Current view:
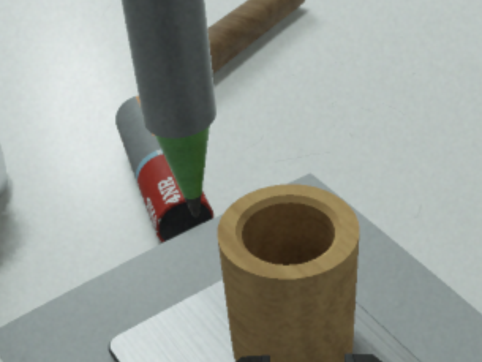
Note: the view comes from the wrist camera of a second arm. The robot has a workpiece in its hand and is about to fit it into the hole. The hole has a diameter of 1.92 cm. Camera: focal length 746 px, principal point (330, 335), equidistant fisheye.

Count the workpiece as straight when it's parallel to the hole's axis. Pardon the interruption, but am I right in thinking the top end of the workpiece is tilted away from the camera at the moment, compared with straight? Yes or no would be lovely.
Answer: No

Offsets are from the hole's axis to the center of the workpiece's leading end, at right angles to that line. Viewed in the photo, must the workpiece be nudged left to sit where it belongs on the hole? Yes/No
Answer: No

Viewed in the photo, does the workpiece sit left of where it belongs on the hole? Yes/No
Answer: Yes

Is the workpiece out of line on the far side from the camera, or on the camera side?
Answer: On the camera side, 2.9 mm.

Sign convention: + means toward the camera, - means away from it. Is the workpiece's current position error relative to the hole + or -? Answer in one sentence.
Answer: The error is +.
